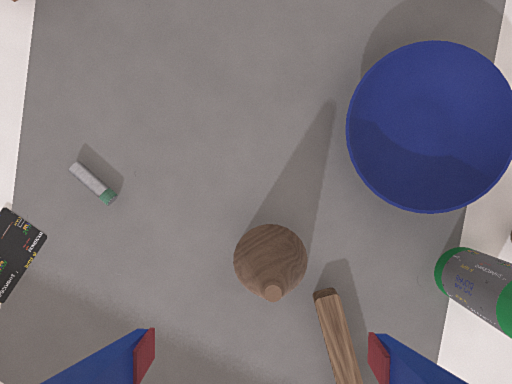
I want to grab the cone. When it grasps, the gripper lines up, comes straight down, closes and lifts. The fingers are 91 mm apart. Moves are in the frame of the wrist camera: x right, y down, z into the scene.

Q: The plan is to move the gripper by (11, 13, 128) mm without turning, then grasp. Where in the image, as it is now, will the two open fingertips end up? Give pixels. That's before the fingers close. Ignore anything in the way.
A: (215, 289) and (329, 291)

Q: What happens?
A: It's held firmly, and lifts cleanly.

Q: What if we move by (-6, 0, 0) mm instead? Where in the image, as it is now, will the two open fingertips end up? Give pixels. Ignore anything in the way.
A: (141, 342) and (353, 347)

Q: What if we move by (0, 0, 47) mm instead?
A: (179, 306) and (340, 309)

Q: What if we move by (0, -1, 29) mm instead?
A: (171, 315) and (349, 319)

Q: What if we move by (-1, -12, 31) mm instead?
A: (170, 294) and (346, 297)

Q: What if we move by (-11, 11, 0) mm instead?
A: (128, 369) and (340, 373)

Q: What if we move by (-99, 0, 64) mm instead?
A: (23, 297) and (170, 300)

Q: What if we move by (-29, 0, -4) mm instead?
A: (84, 346) and (301, 351)
